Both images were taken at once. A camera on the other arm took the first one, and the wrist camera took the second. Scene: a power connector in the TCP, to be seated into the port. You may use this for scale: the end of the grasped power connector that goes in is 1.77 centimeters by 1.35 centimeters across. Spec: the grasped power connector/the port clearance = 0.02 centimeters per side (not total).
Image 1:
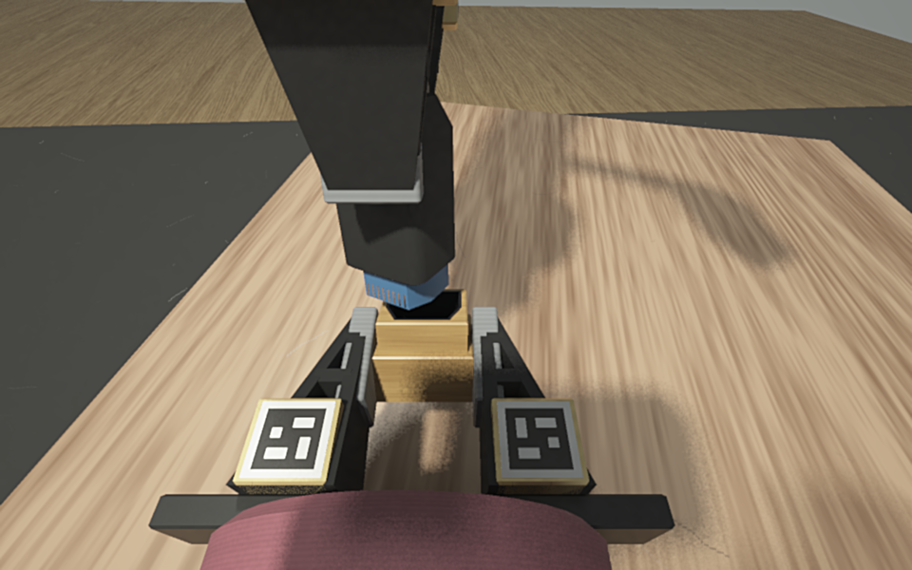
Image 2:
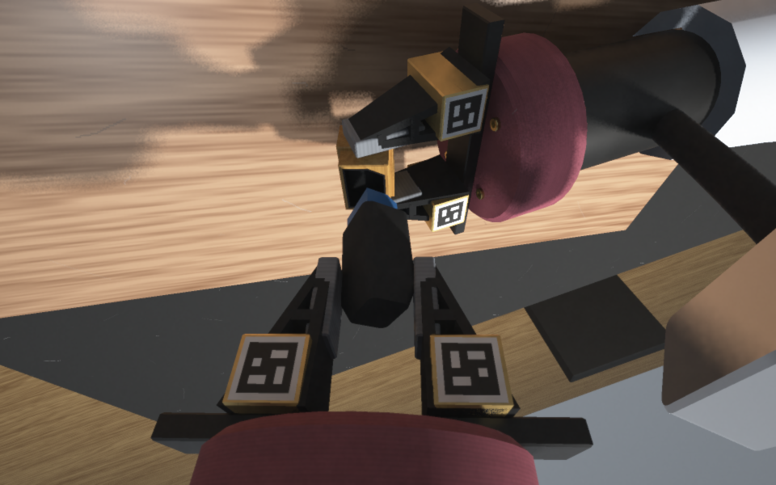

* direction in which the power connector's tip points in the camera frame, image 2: [-0.06, -0.78, 0.63]
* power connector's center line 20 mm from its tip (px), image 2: x=375, y=250
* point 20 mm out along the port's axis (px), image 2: x=362, y=228
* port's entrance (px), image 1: x=424, y=304
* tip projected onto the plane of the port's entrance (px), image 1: x=405, y=310
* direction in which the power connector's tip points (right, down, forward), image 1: [0.02, 0.85, 0.53]
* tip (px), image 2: x=373, y=208
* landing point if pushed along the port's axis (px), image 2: x=373, y=198
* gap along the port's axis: 5.9 mm
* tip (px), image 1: x=404, y=289
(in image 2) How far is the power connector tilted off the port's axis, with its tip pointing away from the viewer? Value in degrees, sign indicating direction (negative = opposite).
0
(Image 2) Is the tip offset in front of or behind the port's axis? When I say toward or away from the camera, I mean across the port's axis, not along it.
behind
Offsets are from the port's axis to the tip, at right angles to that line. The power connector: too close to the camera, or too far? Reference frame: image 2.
Too far
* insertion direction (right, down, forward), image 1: [0.00, 0.89, 0.46]
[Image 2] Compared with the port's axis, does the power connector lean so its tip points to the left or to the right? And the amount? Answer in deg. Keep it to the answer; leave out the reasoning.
5 degrees left
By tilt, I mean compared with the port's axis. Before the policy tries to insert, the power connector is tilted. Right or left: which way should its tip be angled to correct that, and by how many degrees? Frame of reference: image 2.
Right, 5 degrees
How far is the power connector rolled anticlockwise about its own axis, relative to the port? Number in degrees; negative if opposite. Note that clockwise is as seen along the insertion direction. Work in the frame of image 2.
-30
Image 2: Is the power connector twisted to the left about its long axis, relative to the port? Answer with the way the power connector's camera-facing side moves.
no
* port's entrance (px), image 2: x=365, y=189
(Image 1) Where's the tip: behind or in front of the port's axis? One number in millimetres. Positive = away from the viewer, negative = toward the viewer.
-2.3
